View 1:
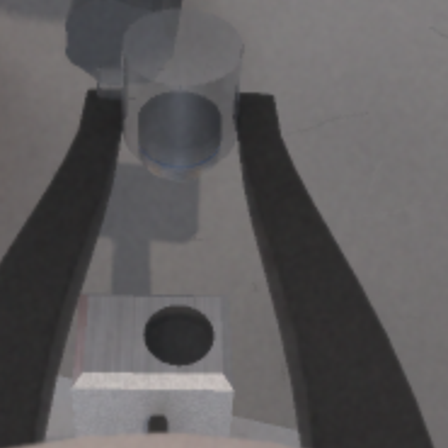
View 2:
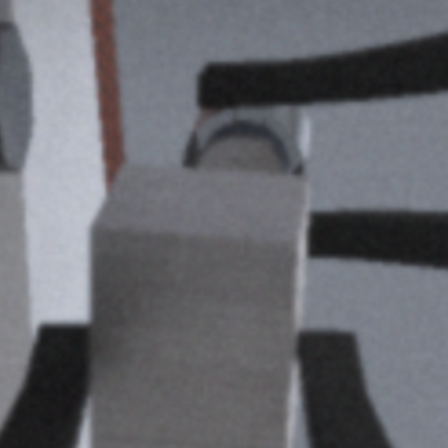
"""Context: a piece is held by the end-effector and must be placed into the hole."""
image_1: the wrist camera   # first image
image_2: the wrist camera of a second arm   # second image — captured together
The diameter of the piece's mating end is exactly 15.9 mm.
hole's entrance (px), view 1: (178, 334)
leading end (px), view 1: (178, 152)
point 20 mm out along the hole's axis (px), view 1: (181, 278)
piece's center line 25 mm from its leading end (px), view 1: (182, 51)
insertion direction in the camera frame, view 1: [-0.02, 0.78, 0.62]
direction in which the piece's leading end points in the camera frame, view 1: [-0.02, 0.78, 0.62]
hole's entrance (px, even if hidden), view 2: (212, 323)
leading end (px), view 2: (240, 178)
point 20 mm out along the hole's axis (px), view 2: (227, 267)
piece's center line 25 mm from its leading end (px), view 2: (252, 134)
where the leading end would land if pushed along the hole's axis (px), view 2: (201, 313)
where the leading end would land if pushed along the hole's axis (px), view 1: (173, 328)
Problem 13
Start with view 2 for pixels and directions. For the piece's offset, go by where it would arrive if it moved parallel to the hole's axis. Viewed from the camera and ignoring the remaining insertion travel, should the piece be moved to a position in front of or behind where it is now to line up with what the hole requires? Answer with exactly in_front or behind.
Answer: behind
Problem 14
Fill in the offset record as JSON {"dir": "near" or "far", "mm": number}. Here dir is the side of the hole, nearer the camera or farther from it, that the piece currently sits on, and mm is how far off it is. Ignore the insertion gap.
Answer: {"dir": "near", "mm": 1}
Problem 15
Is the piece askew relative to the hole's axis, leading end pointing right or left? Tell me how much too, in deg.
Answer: 0°
